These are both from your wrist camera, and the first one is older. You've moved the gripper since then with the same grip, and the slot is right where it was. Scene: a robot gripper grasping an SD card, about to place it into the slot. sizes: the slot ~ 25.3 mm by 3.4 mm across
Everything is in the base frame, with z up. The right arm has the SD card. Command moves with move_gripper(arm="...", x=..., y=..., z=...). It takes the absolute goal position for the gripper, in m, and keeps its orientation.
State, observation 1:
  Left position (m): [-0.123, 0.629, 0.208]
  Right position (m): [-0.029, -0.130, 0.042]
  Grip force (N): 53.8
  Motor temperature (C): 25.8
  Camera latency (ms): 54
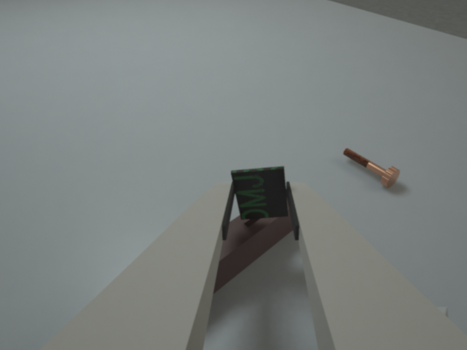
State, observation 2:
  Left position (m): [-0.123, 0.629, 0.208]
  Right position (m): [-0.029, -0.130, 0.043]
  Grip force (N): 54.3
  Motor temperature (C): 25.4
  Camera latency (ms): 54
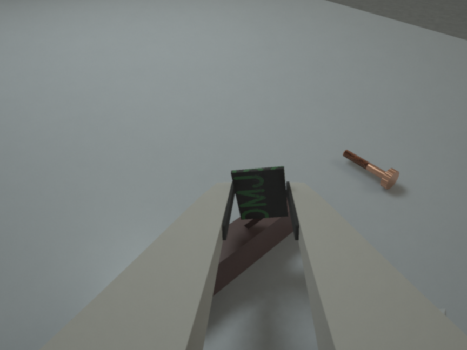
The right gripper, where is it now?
[-0.029, -0.130, 0.043]

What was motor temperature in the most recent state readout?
25.4 C

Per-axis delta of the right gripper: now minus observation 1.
[0.000, 0.000, 0.001]
